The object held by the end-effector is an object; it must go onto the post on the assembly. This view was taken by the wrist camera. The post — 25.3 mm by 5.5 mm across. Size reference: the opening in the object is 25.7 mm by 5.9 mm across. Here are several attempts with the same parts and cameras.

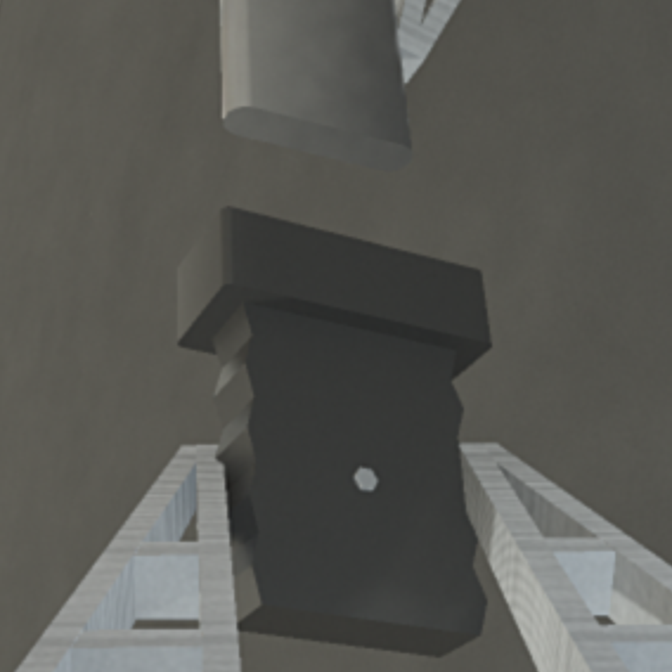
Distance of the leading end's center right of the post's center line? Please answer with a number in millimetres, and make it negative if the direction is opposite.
0.1
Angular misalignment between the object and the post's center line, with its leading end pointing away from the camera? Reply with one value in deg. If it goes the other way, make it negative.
0
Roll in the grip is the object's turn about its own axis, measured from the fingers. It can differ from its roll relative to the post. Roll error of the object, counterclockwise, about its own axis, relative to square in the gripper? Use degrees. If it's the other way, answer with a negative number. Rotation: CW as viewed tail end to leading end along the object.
-23
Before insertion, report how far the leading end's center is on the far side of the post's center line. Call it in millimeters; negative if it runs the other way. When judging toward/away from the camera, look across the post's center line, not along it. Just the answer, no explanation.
2.8
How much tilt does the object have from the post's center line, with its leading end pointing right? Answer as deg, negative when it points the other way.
0
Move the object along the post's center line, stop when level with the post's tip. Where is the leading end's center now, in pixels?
(321, 154)
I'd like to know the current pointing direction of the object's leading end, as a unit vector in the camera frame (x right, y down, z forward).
[-0.01, -0.87, 0.50]

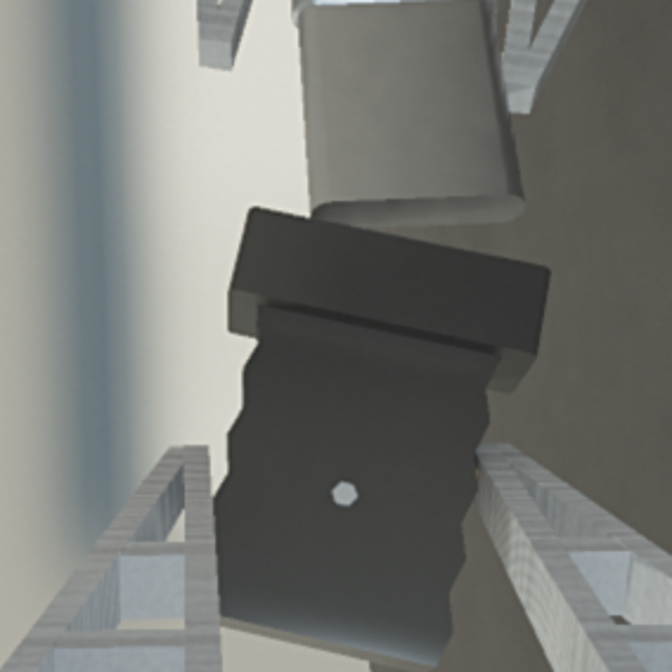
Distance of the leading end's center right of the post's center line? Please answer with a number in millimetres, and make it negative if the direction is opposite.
-3.5
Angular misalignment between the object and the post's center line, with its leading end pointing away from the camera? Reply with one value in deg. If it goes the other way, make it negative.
-9
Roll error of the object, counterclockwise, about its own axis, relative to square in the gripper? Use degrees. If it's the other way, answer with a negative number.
1
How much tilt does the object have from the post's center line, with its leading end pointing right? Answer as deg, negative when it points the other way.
16
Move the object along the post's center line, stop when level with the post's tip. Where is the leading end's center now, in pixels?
(387, 212)
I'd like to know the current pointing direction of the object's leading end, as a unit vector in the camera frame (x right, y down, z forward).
[0.23, -0.92, 0.30]

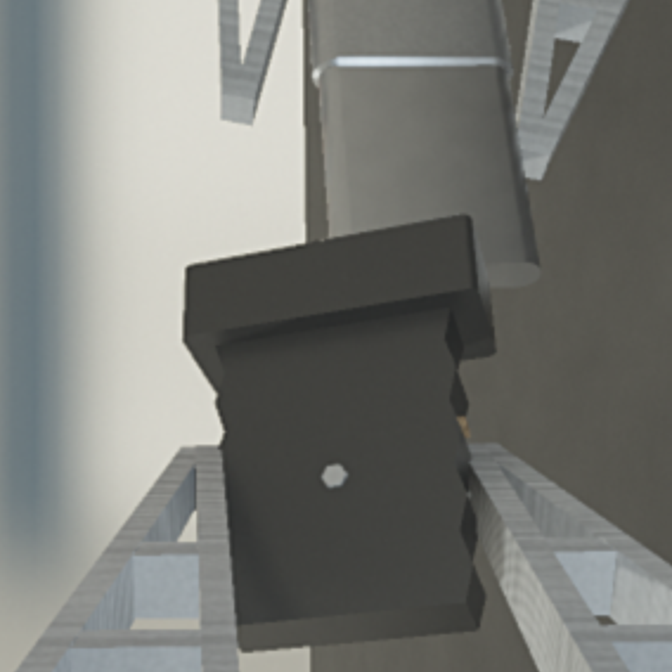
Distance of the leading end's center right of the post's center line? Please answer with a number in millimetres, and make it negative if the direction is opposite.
-11.8
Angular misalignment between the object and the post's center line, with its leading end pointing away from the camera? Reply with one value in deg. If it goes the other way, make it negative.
2
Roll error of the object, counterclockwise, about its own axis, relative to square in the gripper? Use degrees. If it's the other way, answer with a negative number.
19
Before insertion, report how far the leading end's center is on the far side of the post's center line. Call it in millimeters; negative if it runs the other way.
-4.1
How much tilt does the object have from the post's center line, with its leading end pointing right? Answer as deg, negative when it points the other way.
2
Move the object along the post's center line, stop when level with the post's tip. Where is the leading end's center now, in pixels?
(336, 267)
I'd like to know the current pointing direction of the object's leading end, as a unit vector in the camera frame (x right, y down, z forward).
[0.02, -0.85, 0.53]

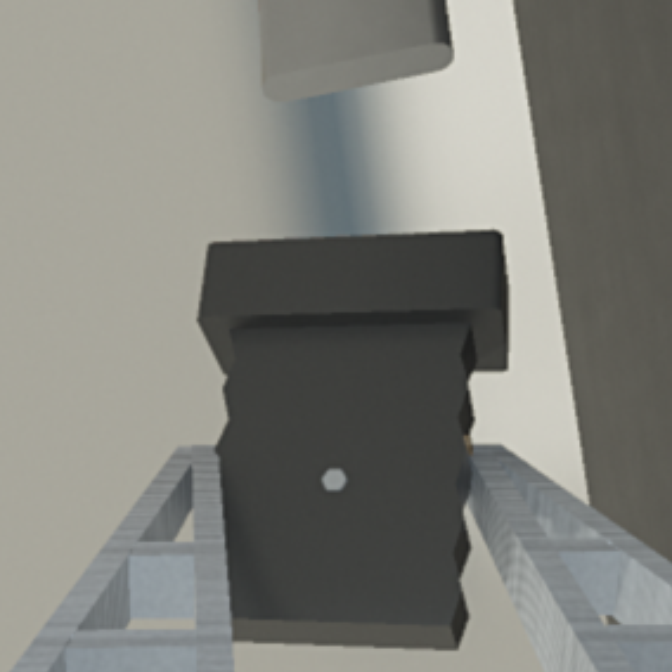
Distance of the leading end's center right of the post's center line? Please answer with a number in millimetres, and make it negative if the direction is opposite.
-1.8
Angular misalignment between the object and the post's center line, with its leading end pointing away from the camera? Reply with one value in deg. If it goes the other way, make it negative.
-1
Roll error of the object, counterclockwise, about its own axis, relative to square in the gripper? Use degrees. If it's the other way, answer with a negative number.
15
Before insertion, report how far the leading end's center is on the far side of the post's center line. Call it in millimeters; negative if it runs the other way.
-1.0
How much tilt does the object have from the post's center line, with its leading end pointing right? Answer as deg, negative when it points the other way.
8
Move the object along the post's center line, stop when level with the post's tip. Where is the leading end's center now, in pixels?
(342, 70)
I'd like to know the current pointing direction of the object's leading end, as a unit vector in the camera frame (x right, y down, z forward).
[0.12, -0.88, 0.47]
